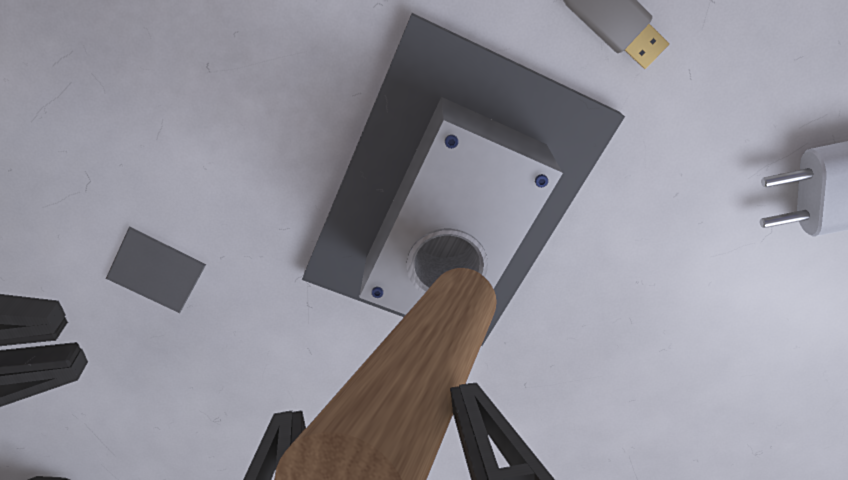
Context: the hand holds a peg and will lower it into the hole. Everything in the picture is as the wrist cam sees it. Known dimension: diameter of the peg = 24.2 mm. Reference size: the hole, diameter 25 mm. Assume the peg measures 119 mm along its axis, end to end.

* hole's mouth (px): [447, 266]
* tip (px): [462, 300]
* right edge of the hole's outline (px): [480, 263]
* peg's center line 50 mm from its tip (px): [432, 350]
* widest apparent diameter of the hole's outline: 66 px
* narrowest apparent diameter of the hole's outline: 56 px
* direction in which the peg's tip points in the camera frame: [0.24, -0.18, 0.96]
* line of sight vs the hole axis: 31°
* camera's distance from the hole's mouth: 22.4 cm
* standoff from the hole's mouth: 15 mm
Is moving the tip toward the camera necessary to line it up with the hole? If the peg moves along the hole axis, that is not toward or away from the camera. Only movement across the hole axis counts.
yes
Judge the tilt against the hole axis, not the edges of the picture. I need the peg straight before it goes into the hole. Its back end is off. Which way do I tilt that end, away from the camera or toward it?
Away from the camera.
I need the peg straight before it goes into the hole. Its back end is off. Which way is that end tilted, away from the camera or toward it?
Toward the camera.
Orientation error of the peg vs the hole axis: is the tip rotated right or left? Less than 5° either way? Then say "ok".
right
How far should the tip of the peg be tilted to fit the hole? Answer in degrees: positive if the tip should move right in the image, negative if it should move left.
-12°
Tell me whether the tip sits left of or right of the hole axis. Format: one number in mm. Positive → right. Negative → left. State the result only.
5
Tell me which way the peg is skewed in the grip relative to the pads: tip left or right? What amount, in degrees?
right, 21°
